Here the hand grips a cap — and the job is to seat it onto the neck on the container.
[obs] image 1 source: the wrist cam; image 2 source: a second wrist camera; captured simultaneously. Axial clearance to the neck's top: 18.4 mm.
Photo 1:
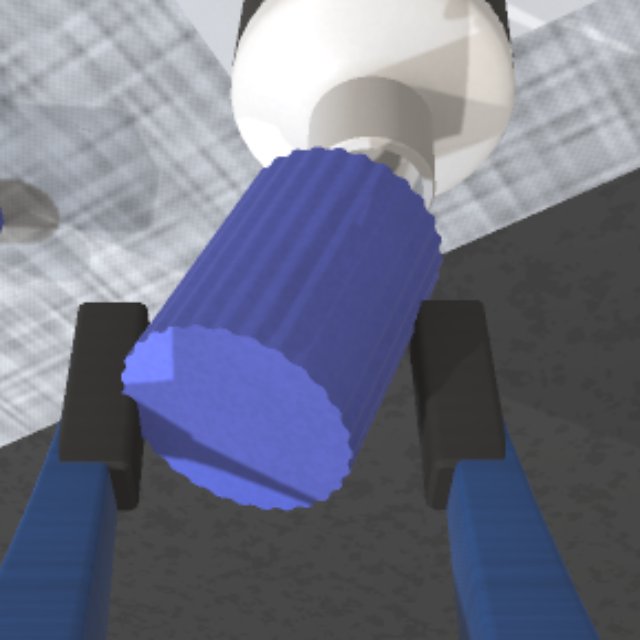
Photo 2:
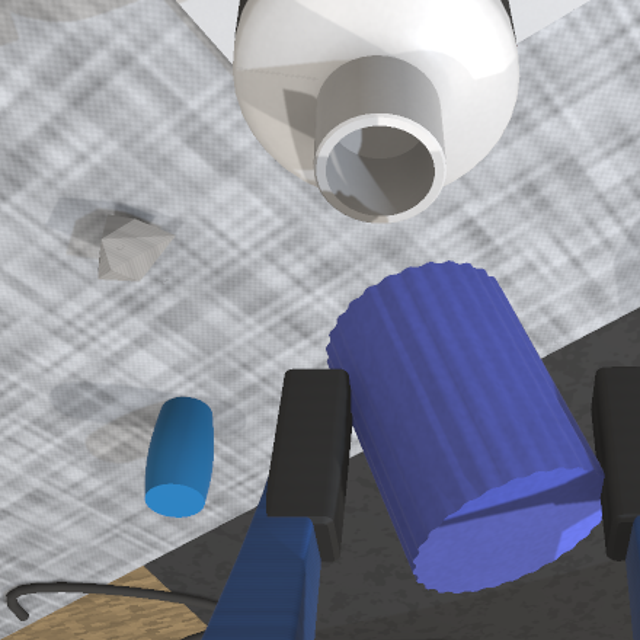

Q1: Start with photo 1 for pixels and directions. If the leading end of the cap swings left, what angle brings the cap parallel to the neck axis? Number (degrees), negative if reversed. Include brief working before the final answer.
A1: Leading end at [340, 238]
20 mm back along its center line: [269, 361]
If it were straight, that would be at [334, 384]
The difference has a component of 65.3 px left
At about 10.83 px/mm, that's 65.3 / 10.83 = 6.0 mm
Its rear end leans asin(6.0 / 20) = 17° that way, so its leading end points right
=> 17
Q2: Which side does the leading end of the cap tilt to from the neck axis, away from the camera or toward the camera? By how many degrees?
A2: away, 5 degrees
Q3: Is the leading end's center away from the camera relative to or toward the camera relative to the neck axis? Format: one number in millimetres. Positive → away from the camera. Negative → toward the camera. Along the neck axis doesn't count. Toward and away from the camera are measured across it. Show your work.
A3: Photo 1: leading end at [340, 238], neck at [369, 192]
Photo 2: leading end at [417, 332], neck at [380, 172]
Let g be the gap along the axis, d the offset away from photo 1's camera, and s the offset to the right in photo 1
s ≈ -3.0 mm
In photo 1 it looks 4.8 mm out along the axis: 0.64 g + 0.77 d + 0.01 s = 4.8
In photo 2 it looks 17.8 mm out along the axis: 0.59 g - 0.8 d + 0.06 s = 17.8
Solving: g = 18.3 mm, d = -9.0 mm
=> -9.0
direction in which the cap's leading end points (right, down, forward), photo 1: [0.37, -0.65, 0.66]
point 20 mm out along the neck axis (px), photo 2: [383, 287]
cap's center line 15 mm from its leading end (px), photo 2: [465, 431]
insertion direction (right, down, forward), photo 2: [-0.07, -0.78, 0.63]
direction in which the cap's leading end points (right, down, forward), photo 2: [-0.37, -0.77, 0.52]
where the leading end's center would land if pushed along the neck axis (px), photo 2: [411, 228]
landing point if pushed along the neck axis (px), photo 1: [345, 131]
